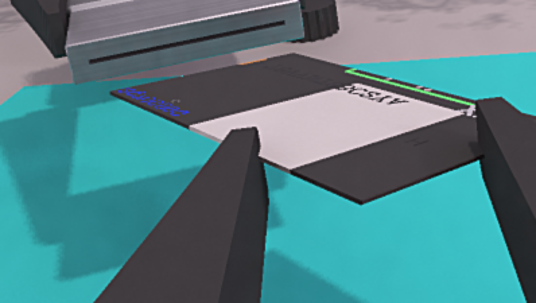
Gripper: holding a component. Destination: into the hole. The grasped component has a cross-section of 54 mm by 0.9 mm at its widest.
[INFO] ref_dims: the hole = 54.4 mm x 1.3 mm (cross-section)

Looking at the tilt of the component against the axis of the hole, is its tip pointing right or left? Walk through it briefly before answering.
Tip at x=208, y=71
50 mm back along its center line: x=339, y=115
If it were straight, that would be at x=238, y=153
The difference has a component of 109.5 px right
At about 4.97 px/mm, that's 109.5 / 4.97 = 22.0 mm
Its back end leans asin(22.0 / 50) = 26° that way, so its tip points left
Final answer: Left
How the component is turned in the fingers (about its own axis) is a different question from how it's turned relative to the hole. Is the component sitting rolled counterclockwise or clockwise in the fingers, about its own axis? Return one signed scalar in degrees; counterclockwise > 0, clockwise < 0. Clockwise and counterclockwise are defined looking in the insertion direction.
-8
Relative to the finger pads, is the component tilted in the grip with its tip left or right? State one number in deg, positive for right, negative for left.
-41
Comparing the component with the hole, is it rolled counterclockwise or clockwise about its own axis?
Clockwise
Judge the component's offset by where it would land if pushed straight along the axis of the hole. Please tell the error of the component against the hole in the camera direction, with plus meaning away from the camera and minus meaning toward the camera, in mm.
+2.2 mm
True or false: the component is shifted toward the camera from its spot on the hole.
False
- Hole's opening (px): x=189, y=41
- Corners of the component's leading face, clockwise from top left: x=114, y=89, x=289, y=53, x=289, y=56, x=115, y=93
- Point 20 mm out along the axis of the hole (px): x=196, y=64
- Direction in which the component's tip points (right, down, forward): [-0.65, -0.14, 0.75]
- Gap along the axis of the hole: 22.2 mm
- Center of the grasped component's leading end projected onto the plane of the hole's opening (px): x=199, y=46
